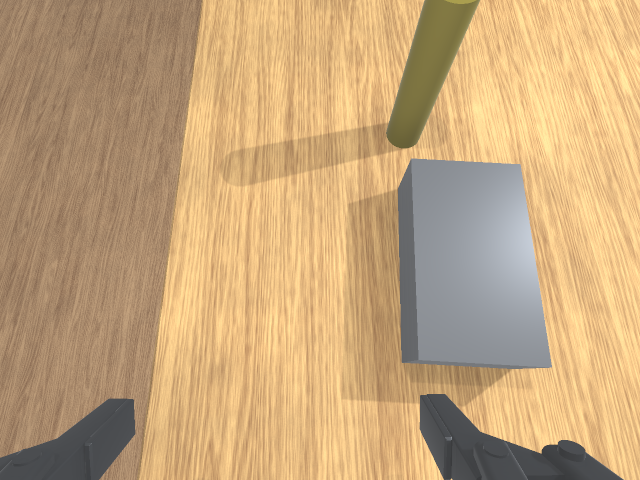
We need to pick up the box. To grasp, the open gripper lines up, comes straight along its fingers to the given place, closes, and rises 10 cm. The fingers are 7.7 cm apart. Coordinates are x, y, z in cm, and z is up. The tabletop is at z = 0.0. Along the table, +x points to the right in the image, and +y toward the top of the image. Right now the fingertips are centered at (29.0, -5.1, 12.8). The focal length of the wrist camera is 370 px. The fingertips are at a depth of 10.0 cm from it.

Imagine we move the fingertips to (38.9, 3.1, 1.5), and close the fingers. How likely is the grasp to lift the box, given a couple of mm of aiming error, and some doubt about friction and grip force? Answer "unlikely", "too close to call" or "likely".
likely

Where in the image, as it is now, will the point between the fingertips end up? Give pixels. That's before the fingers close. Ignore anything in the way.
(454, 256)

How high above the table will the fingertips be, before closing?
1.5 cm

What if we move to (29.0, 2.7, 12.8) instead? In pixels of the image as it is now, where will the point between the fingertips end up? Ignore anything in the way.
(287, 164)

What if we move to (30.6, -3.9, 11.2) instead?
(332, 368)

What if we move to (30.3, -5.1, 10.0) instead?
(322, 406)

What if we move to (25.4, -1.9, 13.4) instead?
(153, 293)

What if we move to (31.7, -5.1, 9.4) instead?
(363, 404)

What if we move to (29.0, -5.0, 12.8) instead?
(278, 409)

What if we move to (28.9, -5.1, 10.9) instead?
(280, 408)
